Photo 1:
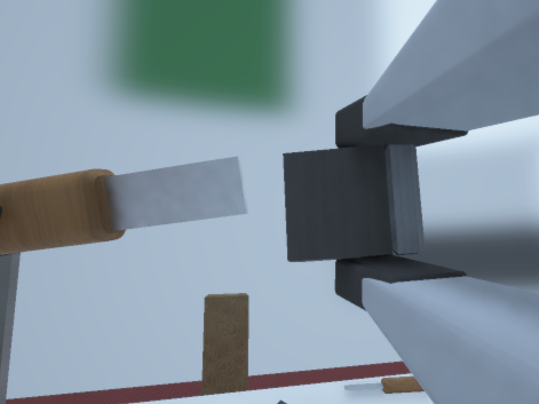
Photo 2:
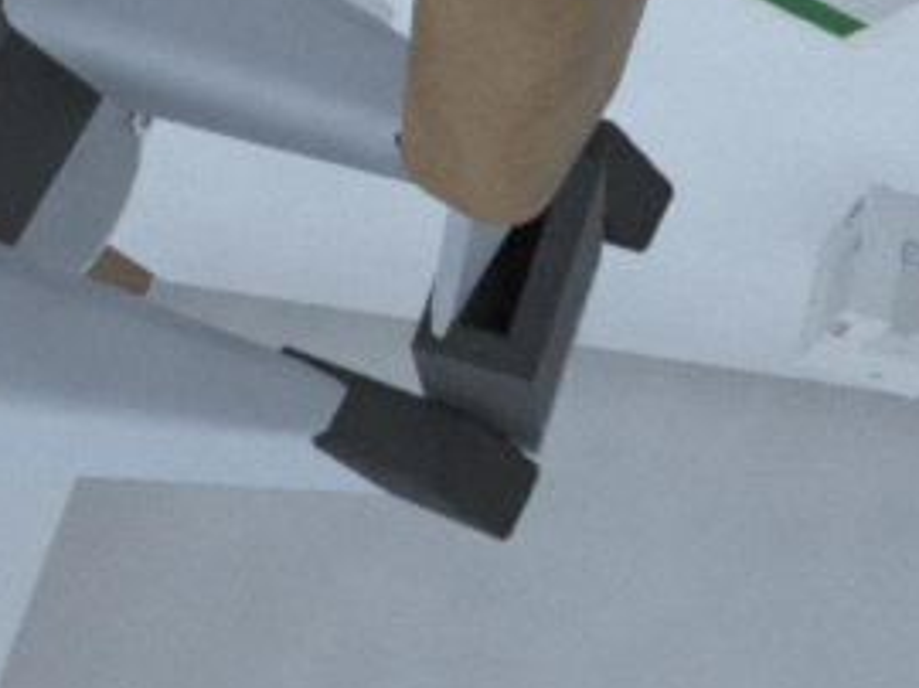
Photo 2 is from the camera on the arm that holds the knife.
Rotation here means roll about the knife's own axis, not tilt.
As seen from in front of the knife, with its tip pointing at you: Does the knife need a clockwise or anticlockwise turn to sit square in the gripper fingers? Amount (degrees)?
clockwise, 28.8°
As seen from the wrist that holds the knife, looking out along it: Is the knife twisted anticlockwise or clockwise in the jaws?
clockwise
